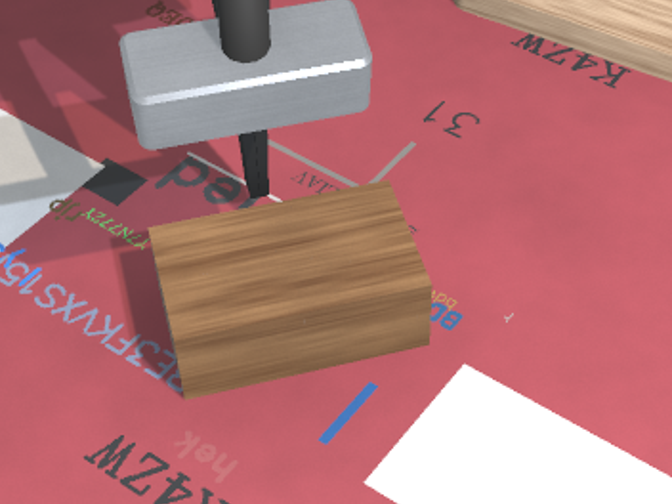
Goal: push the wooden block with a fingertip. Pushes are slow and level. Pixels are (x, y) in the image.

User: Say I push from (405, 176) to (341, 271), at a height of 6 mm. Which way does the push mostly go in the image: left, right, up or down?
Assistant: down

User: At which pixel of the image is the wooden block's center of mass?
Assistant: (289, 286)

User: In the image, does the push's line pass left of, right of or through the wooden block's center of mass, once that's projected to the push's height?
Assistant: Right of it

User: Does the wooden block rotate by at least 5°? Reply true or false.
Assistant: true
